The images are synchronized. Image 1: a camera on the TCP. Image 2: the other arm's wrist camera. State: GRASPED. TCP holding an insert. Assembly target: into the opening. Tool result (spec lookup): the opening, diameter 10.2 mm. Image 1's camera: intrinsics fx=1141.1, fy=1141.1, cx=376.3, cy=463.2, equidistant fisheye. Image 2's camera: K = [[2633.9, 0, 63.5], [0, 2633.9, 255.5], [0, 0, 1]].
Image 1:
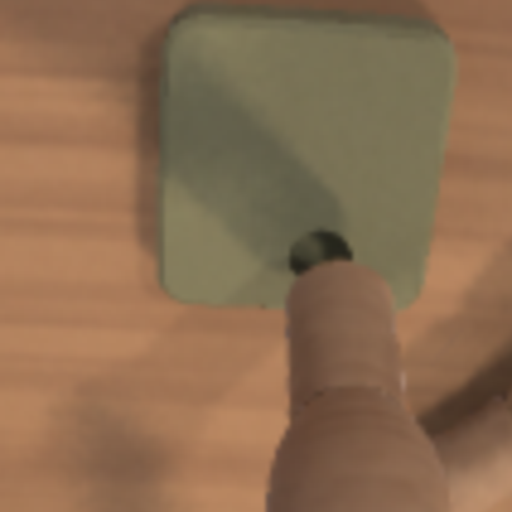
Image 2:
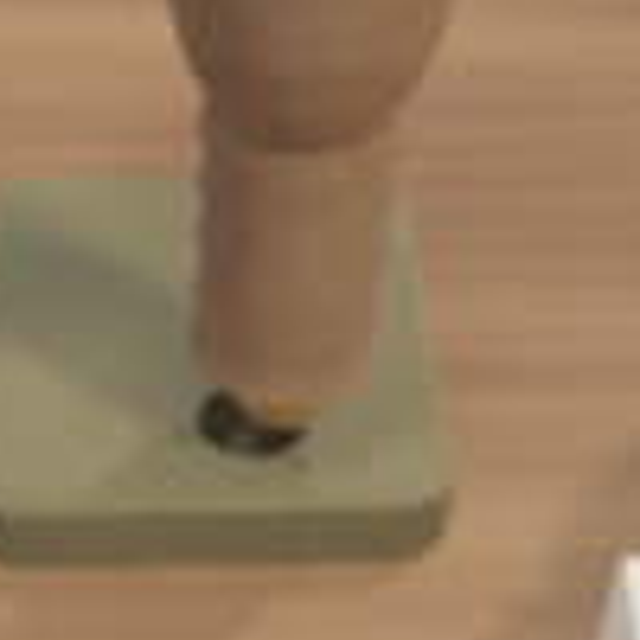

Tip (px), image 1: (336, 280)
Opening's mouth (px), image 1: (320, 258)
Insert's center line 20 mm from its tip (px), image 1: (344, 360)
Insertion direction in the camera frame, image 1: [-0.08, -0.63, 0.77]
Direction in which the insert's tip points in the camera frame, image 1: [-0.08, -0.70, 0.71]
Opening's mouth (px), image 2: (252, 419)
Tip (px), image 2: (283, 393)
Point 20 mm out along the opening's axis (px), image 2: (258, 244)
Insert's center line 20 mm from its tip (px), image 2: (294, 226)
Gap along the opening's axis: 4 mm
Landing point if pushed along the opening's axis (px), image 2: (282, 430)
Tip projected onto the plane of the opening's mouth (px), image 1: (335, 267)
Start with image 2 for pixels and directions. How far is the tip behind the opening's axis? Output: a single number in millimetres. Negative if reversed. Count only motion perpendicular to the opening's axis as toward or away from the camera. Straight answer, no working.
-1
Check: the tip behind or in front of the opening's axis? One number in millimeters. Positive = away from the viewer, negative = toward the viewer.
-1
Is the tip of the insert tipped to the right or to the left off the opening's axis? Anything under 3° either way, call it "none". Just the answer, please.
none
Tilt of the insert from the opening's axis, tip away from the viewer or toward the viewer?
Away
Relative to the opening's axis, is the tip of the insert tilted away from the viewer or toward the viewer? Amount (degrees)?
5° away
